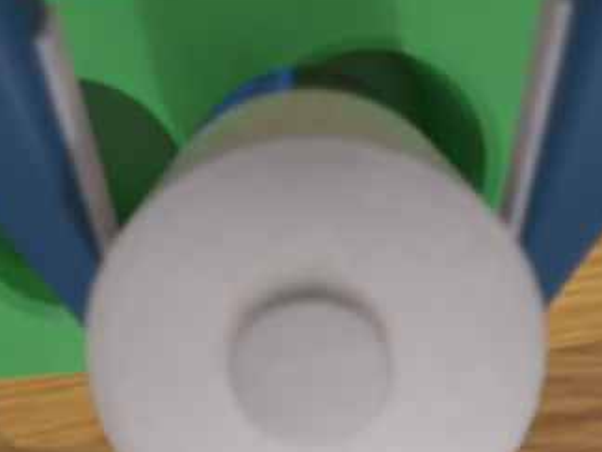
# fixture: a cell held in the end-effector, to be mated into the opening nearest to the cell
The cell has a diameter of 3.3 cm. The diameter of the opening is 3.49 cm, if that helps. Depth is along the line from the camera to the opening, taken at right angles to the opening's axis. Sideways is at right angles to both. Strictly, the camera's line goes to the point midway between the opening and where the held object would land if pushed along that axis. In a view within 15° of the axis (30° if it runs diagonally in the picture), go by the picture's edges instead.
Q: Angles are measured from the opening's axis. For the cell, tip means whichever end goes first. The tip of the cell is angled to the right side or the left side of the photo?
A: It is angled to the right side.
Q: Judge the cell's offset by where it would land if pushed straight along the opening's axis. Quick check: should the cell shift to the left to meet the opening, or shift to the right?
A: It should shift to the right.
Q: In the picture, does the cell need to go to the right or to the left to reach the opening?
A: It needs to go to the right.
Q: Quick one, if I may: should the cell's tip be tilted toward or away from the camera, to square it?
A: Toward
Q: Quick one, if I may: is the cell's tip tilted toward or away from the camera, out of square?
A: Away
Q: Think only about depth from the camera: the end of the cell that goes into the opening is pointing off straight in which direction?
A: Away from the camera
